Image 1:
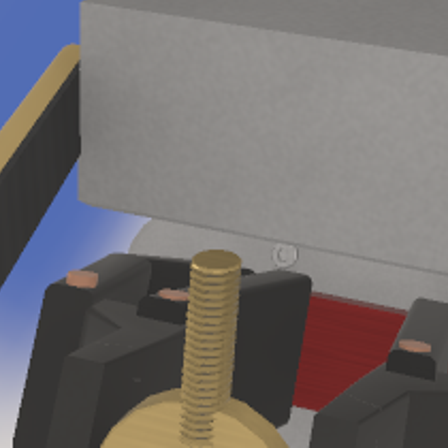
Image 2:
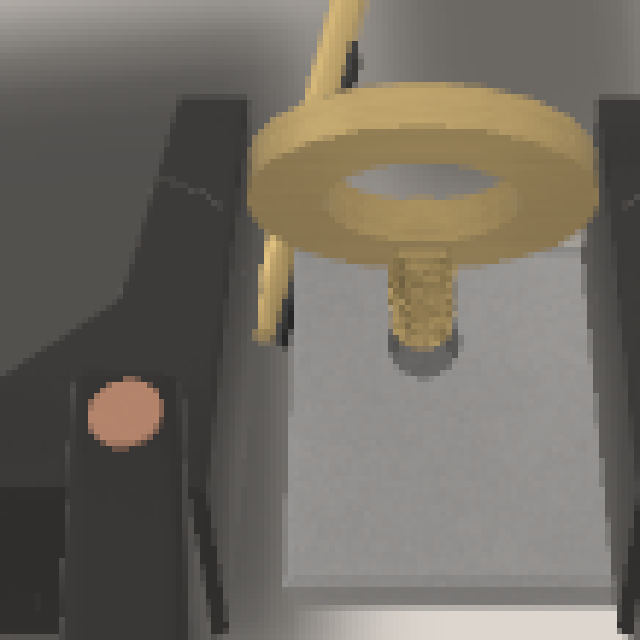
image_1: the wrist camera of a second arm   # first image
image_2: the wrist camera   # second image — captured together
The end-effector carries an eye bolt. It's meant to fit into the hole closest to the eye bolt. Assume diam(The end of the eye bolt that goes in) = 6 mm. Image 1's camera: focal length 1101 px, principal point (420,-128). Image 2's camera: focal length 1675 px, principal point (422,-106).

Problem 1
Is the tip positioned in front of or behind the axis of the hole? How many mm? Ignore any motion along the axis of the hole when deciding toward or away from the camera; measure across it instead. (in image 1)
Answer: 0.0 mm
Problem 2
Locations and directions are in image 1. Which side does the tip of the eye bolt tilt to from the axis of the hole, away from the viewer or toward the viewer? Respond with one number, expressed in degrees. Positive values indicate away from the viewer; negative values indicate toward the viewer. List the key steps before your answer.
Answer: Tip at (216,259)
20 mm back along its center line: (203,425)
If it were straight, that would be at (211,413)
The difference has a component of 11.8 px toward the viewer
At about 5.62 px/mm, that's 11.8 / 5.62 = 2.1 mm
Its rear end leans asin(2.1 / 20) = 6° that way, so its tip points away from the viewer
Answer: 6
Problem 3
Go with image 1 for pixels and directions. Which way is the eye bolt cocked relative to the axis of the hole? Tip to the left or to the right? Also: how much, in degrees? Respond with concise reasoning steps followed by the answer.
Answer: Tip at (216,259)
20 mm back along its center line: (203,425)
If it were straight, that would be at (211,413)
The difference has a component of 7.3 px to the left
At about 8.62 px/mm, that's 7.3 / 8.62 = 0.8 mm
Its rear end leans asin(0.8 / 20) = 2° that way, so its tip points to the right
Answer: Right, 2°
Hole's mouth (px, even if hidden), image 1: (221,192)
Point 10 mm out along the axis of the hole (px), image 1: (218,272)
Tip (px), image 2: (421,319)
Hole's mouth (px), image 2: (423,340)
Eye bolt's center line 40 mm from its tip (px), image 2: (423,125)
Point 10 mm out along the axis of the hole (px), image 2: (424,316)
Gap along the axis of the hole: 8.3 mm
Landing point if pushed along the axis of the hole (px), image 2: (421,339)
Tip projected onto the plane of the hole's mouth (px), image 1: (219,192)
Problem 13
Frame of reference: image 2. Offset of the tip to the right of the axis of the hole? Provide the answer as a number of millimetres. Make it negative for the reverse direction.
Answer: -0.2
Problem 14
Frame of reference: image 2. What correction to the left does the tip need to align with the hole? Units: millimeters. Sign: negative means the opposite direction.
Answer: -0.2
